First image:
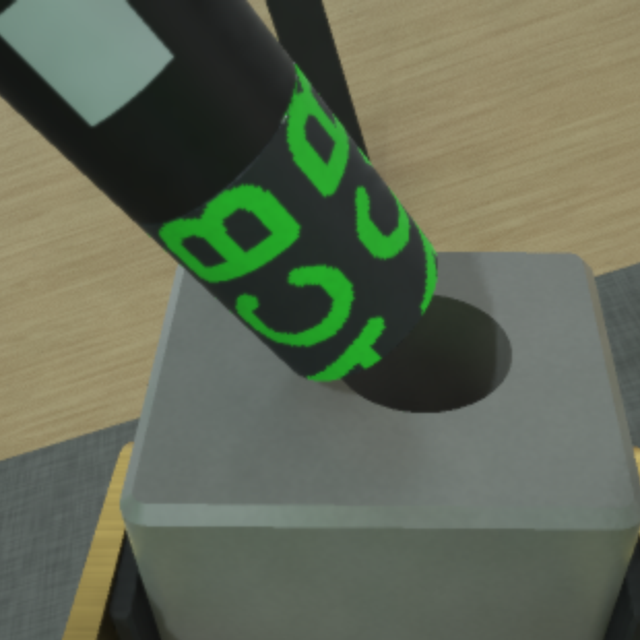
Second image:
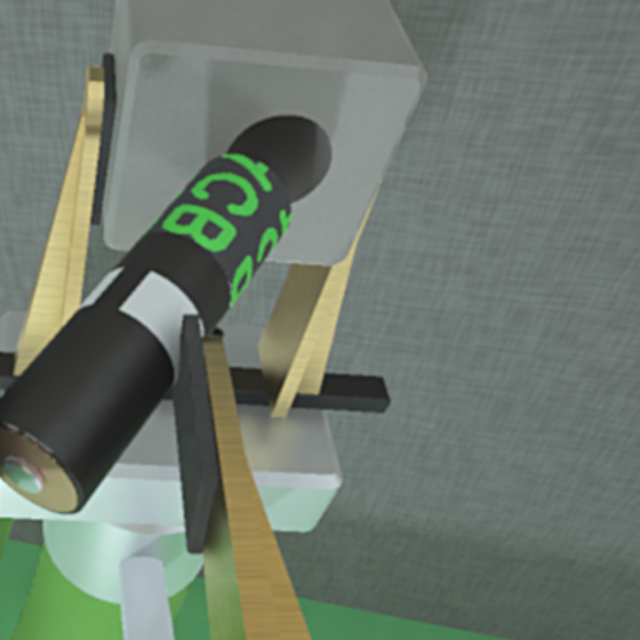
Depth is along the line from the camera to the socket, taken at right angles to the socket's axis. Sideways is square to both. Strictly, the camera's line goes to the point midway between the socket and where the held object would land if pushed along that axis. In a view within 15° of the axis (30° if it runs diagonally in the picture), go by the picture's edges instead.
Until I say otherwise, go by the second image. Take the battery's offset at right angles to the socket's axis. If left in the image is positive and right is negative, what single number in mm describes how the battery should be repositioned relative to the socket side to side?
-7 mm
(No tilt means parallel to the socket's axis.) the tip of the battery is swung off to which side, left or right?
right
